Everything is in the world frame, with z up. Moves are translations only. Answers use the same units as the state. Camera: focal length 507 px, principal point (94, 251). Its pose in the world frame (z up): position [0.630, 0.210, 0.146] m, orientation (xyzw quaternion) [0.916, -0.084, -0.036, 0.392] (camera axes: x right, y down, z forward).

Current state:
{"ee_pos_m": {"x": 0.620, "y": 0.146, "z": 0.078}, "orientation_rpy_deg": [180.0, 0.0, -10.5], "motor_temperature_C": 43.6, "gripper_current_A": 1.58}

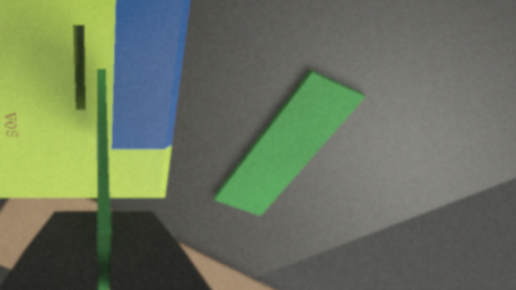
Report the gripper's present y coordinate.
0.146 m
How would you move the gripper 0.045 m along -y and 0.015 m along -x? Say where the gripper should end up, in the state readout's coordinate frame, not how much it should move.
{"x": 0.605, "y": 0.101, "z": 0.078}
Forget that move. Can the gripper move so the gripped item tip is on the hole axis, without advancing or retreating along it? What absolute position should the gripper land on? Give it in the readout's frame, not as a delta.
{"x": 0.617, "y": 0.155, "z": 0.078}
